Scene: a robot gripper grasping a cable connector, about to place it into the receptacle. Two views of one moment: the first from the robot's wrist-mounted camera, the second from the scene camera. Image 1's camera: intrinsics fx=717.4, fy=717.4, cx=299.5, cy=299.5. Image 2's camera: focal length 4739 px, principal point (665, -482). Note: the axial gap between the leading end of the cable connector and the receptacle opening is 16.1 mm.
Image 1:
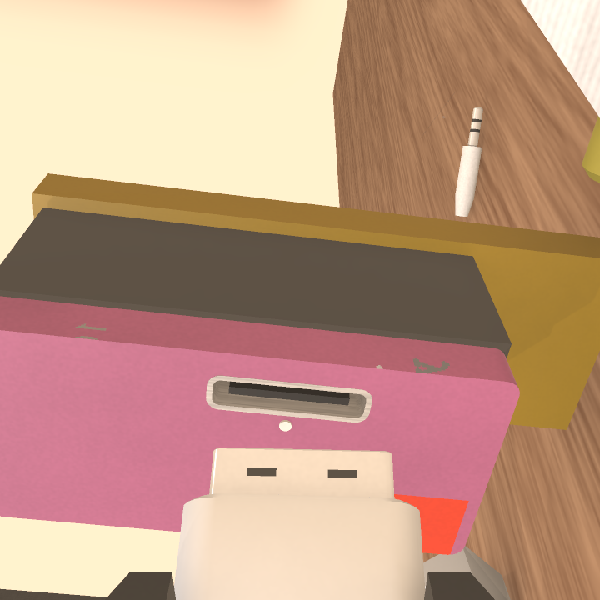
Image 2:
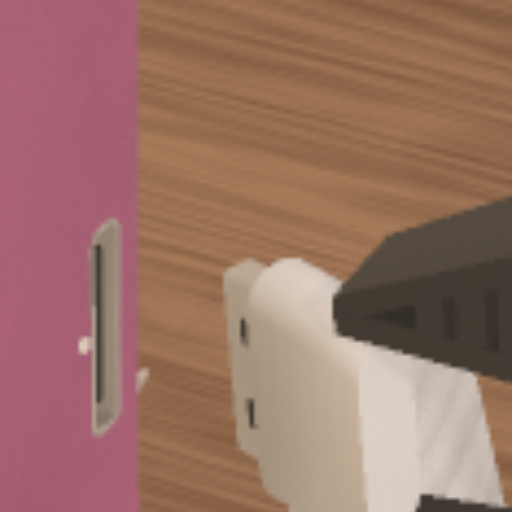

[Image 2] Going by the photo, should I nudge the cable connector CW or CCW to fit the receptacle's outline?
Nudge it 7° CW.

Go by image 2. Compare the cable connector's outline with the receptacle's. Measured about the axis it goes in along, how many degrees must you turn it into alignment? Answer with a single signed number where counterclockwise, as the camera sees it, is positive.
-7 degrees

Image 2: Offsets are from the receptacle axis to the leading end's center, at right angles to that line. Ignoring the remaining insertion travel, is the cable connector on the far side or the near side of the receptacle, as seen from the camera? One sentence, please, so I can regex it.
It is on the far side.

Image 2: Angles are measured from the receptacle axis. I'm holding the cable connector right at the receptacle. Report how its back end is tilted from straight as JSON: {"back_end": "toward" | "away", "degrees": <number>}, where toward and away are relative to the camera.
{"back_end": "toward", "degrees": 21}

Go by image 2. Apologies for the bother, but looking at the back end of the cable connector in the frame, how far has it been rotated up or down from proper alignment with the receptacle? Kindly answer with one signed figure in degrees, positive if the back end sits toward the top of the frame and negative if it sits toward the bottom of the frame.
-12°

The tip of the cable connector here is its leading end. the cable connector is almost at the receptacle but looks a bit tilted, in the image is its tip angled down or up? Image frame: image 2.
its tip is angled up.
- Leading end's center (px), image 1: (302, 455)
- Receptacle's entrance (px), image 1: (289, 399)
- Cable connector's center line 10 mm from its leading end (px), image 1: (300, 529)
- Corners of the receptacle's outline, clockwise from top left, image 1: (213, 379), (367, 394), (362, 418), (211, 404)
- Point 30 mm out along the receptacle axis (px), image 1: (286, 557)
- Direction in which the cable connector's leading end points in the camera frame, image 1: [0.03, -0.82, 0.57]
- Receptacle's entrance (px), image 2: (105, 327)
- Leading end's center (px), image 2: (245, 354)
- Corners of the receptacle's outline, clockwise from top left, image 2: (94, 238), (115, 222), (116, 414), (95, 431)
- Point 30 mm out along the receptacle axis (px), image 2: (340, 378)
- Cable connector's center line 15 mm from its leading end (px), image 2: (328, 402)
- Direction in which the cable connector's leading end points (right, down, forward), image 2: [-0.68, -0.24, 0.69]
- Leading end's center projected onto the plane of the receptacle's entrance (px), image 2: (121, 327)
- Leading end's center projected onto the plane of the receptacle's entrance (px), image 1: (302, 381)

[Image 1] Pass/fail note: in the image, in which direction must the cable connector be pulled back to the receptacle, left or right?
Left

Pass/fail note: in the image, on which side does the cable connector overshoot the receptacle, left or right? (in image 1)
Right

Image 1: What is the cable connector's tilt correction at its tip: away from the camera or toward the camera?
The tip needs 24° away from the camera.

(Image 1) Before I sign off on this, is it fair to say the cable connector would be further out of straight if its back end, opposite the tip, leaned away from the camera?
Yes
